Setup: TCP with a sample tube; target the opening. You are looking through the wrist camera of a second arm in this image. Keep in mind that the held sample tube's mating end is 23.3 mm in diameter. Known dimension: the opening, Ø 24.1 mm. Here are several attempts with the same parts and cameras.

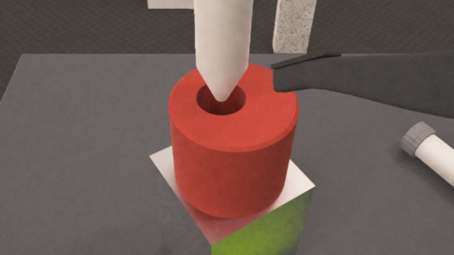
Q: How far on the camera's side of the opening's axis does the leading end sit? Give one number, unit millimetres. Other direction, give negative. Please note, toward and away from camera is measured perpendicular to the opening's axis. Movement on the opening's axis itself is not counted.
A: 0
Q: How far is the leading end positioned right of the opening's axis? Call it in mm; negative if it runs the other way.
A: 0
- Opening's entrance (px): [221, 97]
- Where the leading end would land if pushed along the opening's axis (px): [221, 97]
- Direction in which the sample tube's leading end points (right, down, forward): [-0.03, 0.69, 0.73]
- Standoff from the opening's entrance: 0 mm

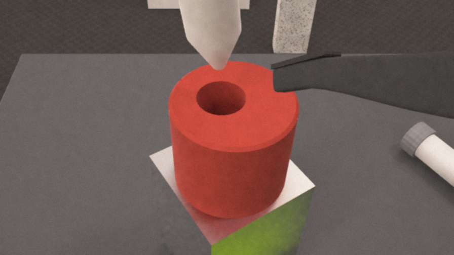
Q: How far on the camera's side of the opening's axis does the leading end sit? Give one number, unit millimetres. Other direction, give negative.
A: -2
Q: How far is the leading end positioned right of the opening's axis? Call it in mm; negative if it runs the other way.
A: -1
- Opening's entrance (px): [221, 97]
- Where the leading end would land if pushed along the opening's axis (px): [218, 95]
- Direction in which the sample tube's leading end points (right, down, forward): [0.09, 0.59, 0.80]
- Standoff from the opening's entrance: 18 mm

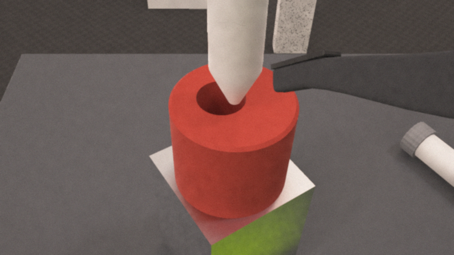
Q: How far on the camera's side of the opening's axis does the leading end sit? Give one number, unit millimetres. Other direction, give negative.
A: 5
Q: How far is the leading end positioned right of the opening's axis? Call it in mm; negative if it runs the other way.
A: 6
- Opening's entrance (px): [221, 97]
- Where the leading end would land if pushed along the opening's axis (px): [234, 105]
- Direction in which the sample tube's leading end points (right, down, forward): [-0.01, 0.67, 0.74]
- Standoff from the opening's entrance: 4 mm

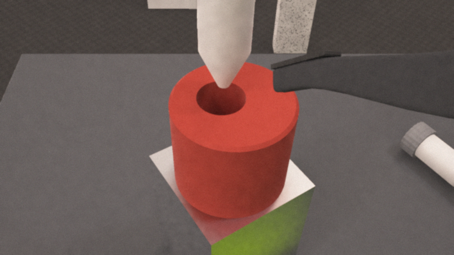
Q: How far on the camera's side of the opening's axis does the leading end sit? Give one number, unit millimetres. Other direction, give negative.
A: -2
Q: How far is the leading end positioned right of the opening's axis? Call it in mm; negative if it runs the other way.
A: 1
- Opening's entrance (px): [221, 97]
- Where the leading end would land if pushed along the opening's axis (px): [223, 94]
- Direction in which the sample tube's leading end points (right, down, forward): [-0.03, 0.69, 0.73]
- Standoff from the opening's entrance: 7 mm

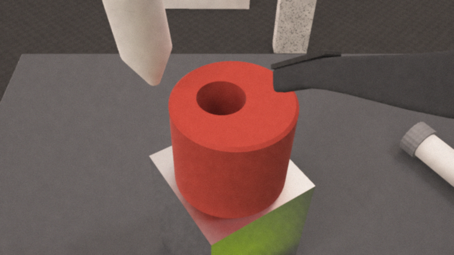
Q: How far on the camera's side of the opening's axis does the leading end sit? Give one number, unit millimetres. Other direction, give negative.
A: -9
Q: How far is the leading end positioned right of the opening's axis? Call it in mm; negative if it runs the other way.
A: -31
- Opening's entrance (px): [221, 97]
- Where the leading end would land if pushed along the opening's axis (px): [155, 88]
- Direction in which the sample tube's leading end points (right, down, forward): [0.05, 0.61, 0.79]
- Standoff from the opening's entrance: 5 mm

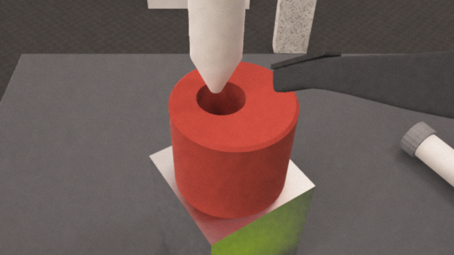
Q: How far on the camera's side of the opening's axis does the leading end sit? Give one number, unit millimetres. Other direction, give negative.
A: -3
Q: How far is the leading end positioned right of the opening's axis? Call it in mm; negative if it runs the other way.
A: -3
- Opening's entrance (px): [221, 97]
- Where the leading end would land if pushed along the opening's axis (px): [215, 93]
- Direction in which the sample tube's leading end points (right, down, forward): [-0.03, 0.69, 0.73]
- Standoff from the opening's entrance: 3 mm

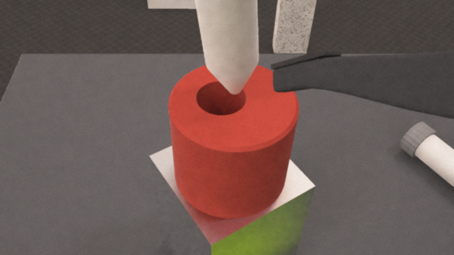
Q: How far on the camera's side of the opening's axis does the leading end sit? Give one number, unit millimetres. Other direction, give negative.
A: 0
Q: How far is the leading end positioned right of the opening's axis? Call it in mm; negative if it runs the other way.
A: 6
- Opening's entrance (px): [221, 97]
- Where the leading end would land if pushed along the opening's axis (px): [234, 98]
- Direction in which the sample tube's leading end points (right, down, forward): [0.08, 0.57, 0.82]
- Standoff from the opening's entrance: 6 mm

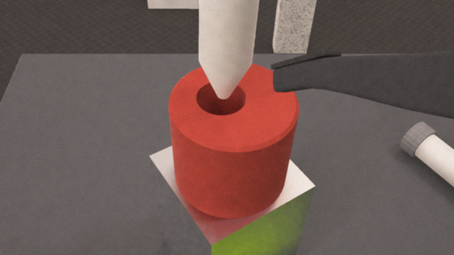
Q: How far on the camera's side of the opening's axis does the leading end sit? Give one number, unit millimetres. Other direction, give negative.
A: 4
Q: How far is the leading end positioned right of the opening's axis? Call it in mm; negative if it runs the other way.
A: 1
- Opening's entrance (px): [221, 97]
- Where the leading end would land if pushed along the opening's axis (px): [223, 103]
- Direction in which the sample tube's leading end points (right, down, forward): [-0.05, 0.70, 0.71]
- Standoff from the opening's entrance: 5 mm
